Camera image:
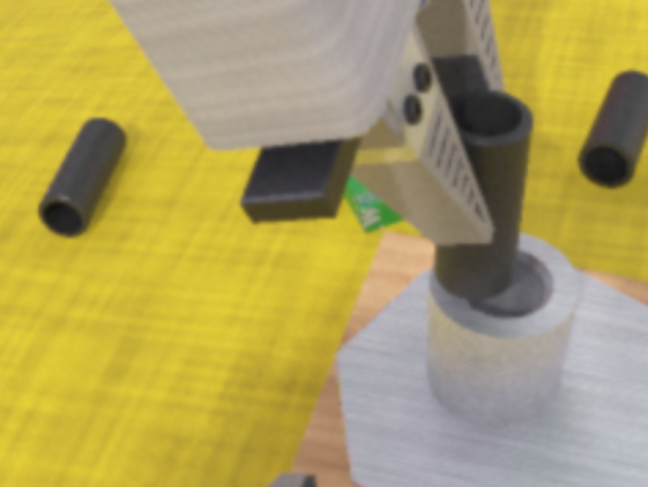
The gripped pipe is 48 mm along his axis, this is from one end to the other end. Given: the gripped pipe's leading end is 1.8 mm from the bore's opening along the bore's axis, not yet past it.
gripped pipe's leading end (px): [474, 270]
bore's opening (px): [504, 281]
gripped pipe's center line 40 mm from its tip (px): [484, 144]
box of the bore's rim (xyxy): [461, 252, 546, 313]
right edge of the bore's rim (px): [546, 286]
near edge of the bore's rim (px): [501, 313]
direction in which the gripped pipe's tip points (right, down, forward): [-0.09, 0.61, 0.78]
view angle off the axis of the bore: 45°
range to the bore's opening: 24.6 cm
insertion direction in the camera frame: [-0.09, 0.62, 0.78]
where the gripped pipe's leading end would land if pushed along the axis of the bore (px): [474, 275]
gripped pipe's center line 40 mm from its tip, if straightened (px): [485, 143]
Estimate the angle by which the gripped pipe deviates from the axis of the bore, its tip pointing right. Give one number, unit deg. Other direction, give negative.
0
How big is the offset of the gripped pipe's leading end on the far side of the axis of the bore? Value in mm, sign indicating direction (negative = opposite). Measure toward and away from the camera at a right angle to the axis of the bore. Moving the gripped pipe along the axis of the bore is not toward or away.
1.2
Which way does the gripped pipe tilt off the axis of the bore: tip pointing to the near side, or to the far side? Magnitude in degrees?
0°
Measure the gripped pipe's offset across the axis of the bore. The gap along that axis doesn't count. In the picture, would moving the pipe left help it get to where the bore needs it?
No
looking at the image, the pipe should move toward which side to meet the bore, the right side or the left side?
the right side
